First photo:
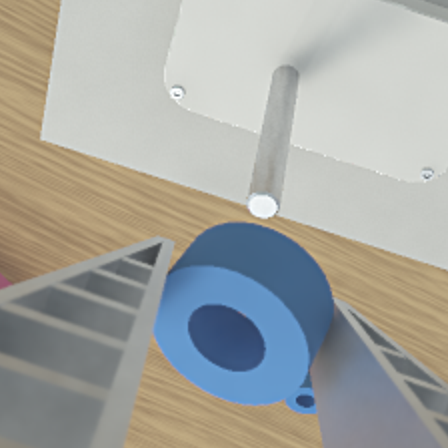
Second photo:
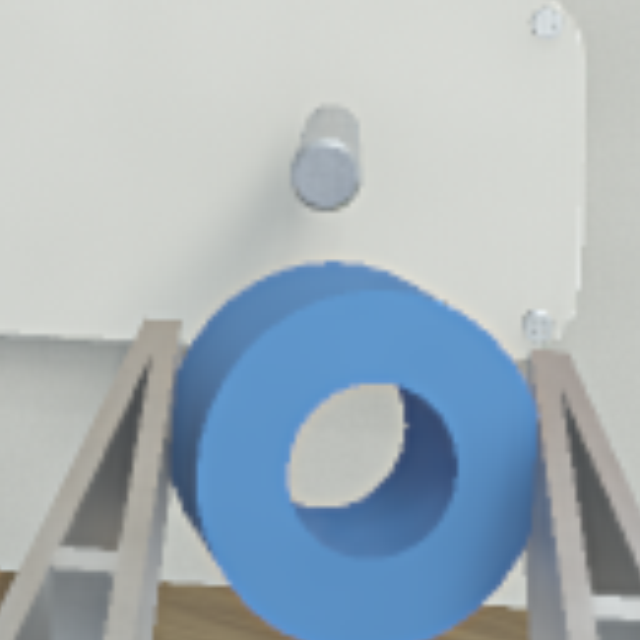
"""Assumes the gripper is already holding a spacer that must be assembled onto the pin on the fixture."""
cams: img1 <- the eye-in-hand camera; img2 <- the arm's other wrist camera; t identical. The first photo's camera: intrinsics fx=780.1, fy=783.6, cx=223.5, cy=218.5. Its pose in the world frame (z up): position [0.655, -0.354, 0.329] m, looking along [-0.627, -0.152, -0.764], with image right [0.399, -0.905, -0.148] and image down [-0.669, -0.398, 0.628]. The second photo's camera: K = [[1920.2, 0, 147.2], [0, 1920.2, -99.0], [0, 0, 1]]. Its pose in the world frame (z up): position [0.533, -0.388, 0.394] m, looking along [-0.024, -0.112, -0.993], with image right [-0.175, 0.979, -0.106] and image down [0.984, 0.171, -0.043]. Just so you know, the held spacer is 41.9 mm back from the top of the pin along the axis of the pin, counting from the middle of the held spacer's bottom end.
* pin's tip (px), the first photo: (262, 206)
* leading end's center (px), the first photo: (256, 290)
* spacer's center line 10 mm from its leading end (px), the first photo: (233, 327)
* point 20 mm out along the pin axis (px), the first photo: (251, 268)
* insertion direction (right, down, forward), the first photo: [0.15, -0.63, 0.76]
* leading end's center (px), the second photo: (327, 427)
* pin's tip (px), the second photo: (325, 175)
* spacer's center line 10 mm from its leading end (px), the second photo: (362, 460)
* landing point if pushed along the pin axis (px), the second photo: (332, 333)
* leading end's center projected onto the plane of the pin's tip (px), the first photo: (280, 148)
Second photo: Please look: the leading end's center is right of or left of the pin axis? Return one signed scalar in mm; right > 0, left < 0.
+0.7
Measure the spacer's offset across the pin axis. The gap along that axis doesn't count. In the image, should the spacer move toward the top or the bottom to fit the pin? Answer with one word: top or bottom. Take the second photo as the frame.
top
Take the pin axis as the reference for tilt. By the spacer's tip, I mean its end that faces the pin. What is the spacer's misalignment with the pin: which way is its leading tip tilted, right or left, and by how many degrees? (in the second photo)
Left, 16.1 degrees
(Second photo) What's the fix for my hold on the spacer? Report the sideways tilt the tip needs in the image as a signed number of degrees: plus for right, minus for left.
16.1°
